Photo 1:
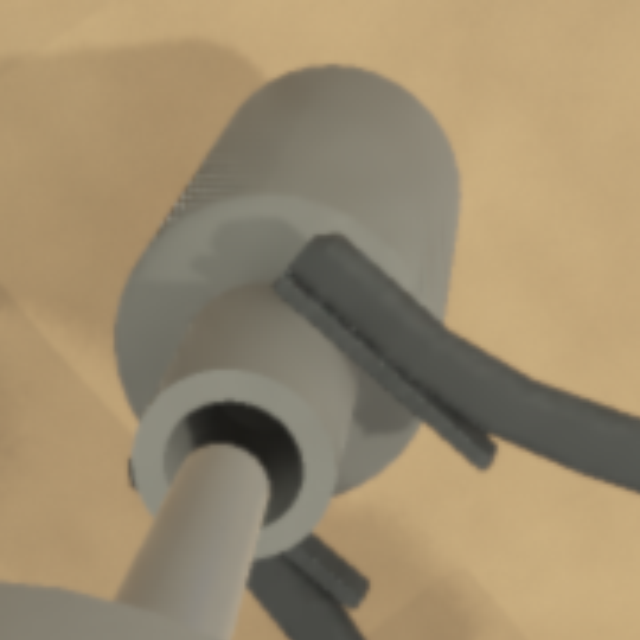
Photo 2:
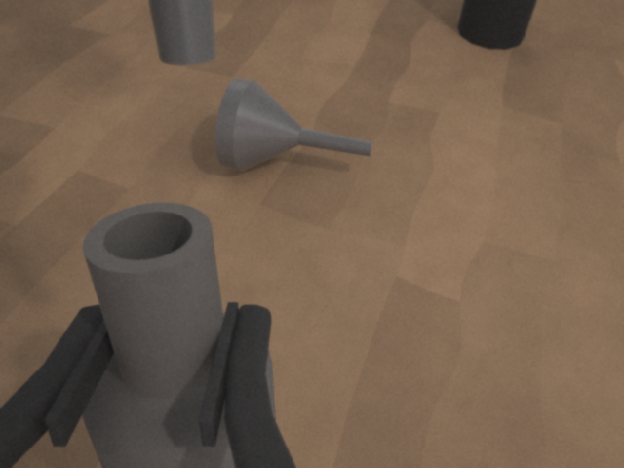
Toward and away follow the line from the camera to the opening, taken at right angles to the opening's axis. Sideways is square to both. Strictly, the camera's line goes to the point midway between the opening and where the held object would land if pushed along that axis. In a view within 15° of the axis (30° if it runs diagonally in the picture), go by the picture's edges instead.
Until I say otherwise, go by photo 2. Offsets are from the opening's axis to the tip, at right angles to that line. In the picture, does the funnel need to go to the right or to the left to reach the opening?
It needs to go to the left.
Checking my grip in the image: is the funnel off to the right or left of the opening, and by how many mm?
Right, 10.5 mm
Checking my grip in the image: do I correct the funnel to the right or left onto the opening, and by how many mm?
Left, 10.5 mm
